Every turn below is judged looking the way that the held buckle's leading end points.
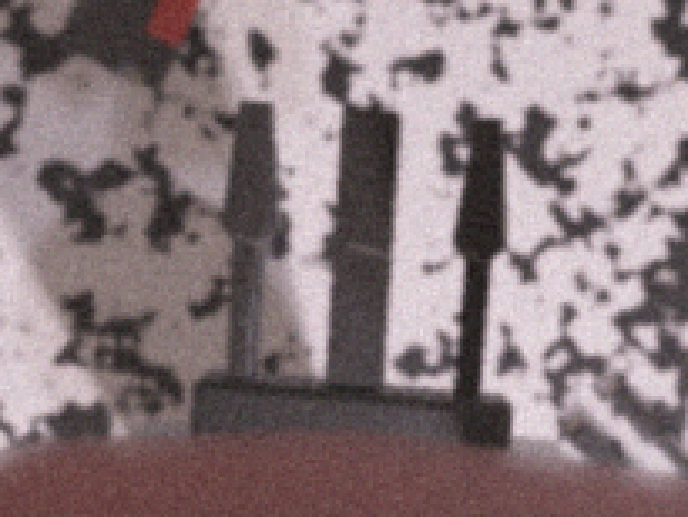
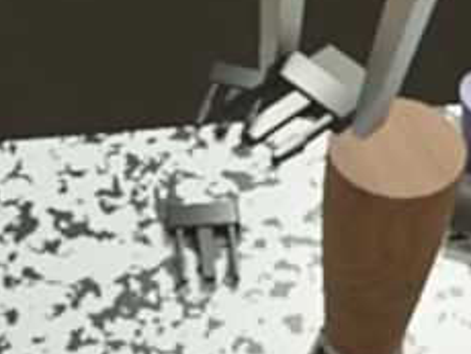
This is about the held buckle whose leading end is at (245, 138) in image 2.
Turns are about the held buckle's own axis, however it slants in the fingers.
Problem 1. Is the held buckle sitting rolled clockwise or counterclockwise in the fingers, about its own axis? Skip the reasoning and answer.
Counterclockwise
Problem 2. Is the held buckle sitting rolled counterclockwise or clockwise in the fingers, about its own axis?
Counterclockwise
